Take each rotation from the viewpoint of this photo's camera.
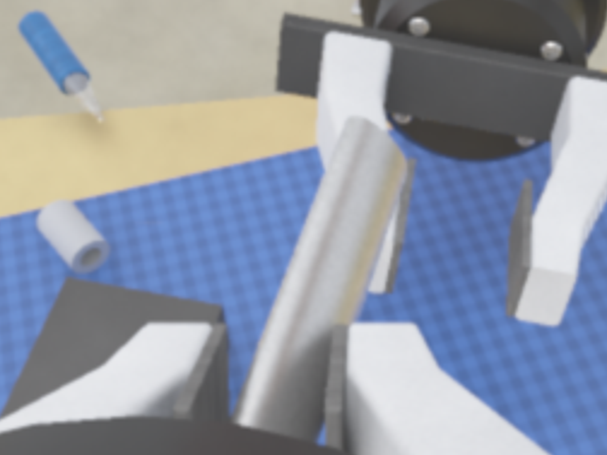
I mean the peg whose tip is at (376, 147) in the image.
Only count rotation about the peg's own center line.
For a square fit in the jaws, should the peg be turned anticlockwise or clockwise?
Clockwise
